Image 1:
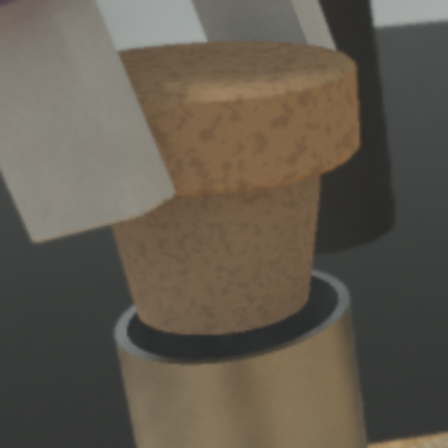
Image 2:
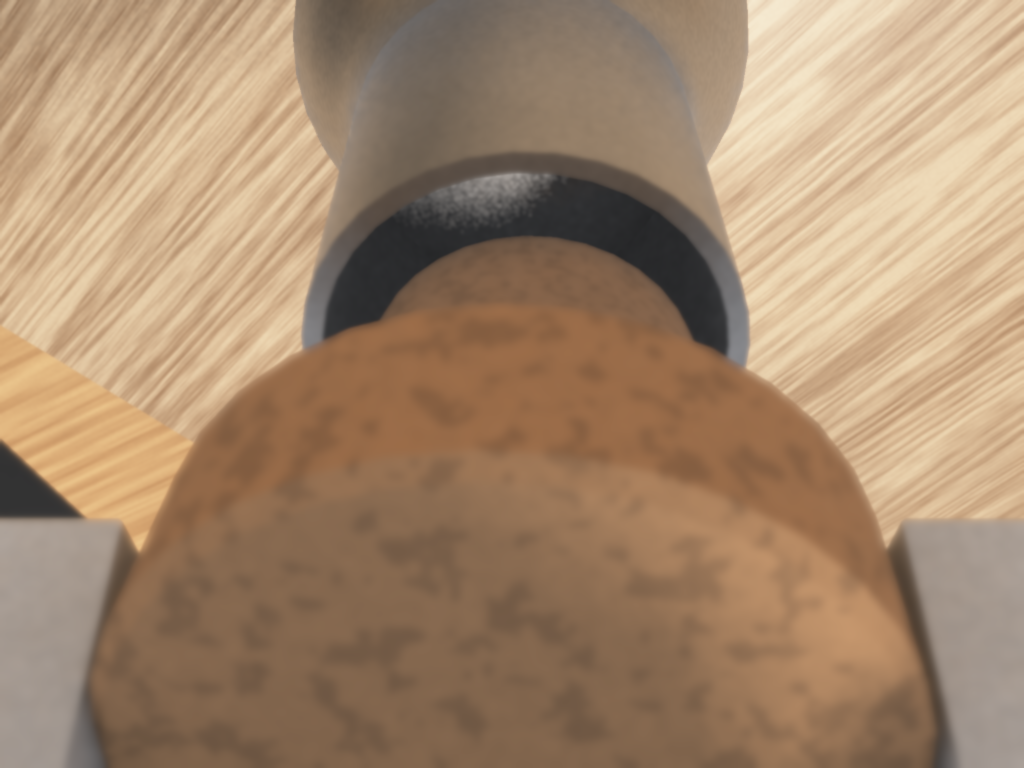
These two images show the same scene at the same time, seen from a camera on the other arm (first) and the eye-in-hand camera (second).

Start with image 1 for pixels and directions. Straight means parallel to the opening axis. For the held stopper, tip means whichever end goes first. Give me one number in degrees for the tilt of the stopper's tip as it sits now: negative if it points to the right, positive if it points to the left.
+4°
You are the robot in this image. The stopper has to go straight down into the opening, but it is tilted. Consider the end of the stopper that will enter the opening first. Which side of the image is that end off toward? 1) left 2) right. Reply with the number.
1
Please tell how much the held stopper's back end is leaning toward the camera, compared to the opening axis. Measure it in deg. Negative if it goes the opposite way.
-1
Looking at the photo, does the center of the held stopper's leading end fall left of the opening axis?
yes
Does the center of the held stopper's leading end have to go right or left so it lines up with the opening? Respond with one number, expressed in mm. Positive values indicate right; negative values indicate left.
1.4
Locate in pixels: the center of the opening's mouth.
(234, 310)
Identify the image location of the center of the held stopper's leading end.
(224, 301)
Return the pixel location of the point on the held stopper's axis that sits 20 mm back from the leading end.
(214, 186)
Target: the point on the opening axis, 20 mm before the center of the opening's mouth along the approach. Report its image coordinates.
(216, 198)
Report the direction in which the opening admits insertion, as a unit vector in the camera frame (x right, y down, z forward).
[0.06, 0.94, 0.33]
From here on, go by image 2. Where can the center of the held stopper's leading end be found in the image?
(532, 381)
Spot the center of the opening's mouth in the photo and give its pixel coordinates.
(525, 355)
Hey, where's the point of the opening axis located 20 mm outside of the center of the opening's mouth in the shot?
(528, 520)
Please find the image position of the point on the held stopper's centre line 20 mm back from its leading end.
(521, 544)
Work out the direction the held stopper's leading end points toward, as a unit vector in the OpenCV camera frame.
[0.05, -0.58, 0.82]
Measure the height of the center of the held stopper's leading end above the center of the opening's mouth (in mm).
2.0 mm
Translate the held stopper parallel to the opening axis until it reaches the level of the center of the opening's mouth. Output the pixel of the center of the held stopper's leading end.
(532, 367)
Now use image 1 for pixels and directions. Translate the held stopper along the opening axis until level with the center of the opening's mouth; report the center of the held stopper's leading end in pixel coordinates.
(226, 311)
